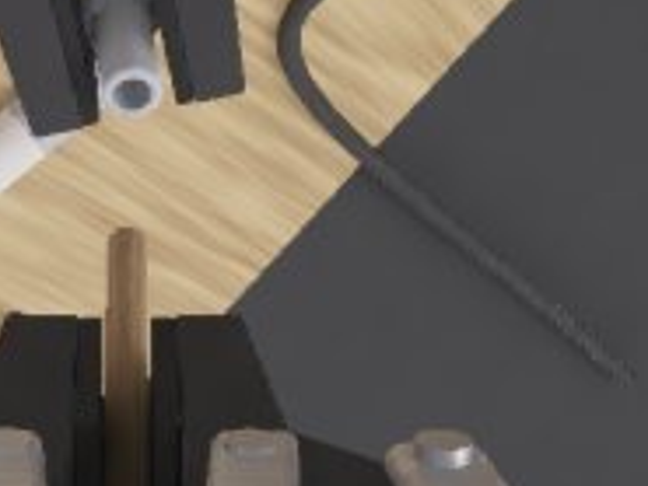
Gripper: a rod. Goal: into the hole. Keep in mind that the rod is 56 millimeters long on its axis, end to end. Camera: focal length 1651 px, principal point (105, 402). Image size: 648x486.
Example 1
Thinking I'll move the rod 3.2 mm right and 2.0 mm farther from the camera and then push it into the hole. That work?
No. Tilt the rod's rear end 4° right and 12° farther from the camera, pivoting on its tip. Then make that move, and push it straight in.
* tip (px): (127, 243)
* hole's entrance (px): (132, 94)
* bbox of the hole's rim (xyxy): [112, 78, 152, 110]
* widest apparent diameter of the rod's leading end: 40 px
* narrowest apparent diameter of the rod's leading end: 33 px
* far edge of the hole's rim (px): (134, 110)
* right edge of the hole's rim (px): (152, 92)
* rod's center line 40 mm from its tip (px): (126, 453)
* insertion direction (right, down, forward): [-0.08, -0.76, 0.65]
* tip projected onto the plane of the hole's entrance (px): (106, 86)
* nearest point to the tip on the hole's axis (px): (155, 251)
